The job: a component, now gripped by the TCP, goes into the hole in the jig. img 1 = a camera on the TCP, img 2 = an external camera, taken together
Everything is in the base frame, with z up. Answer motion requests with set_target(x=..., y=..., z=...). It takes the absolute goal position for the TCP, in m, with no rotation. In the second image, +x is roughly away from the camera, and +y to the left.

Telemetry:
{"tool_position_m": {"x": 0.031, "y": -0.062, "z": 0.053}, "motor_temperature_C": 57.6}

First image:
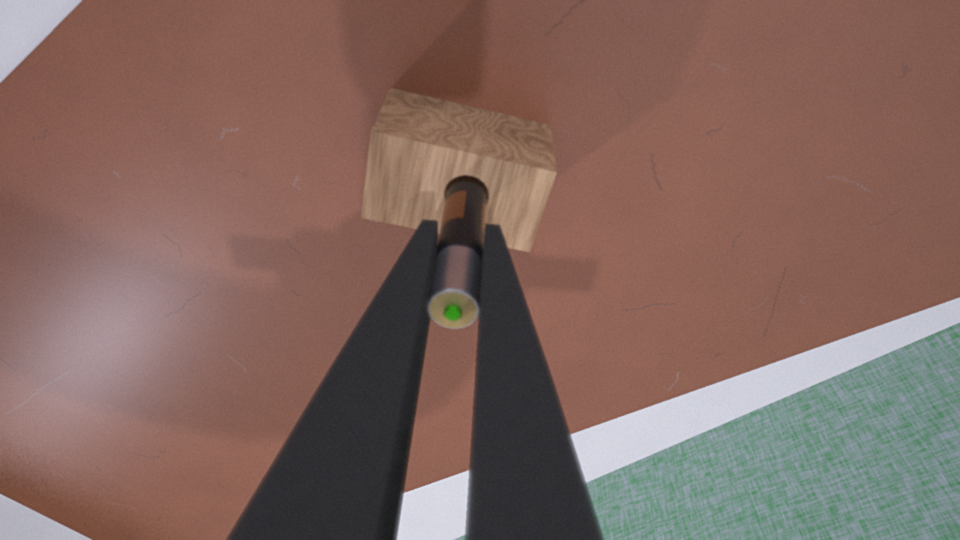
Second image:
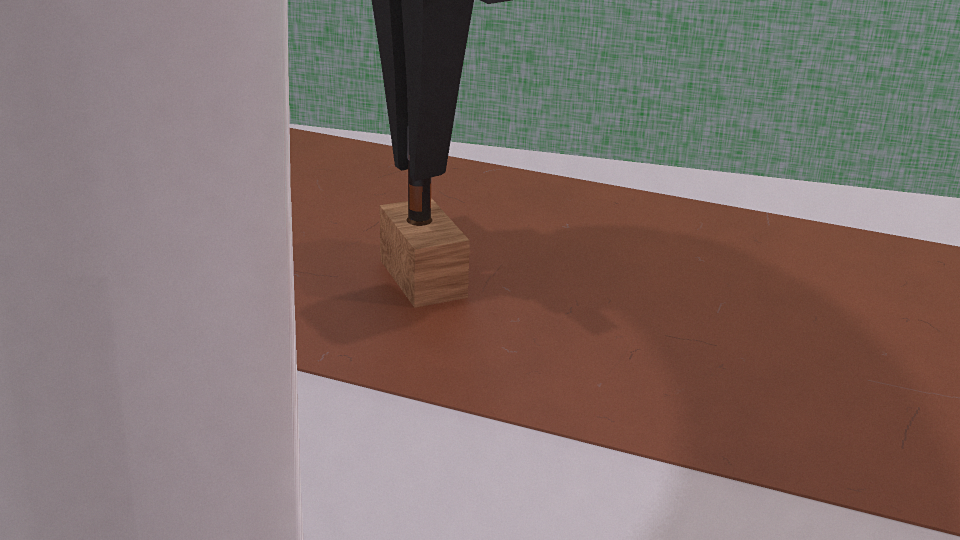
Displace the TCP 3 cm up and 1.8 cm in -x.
set_target(x=0.013, y=-0.062, z=0.083)
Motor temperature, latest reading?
57.6 C
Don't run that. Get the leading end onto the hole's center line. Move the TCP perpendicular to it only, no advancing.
set_target(x=0.031, y=-0.062, z=0.053)
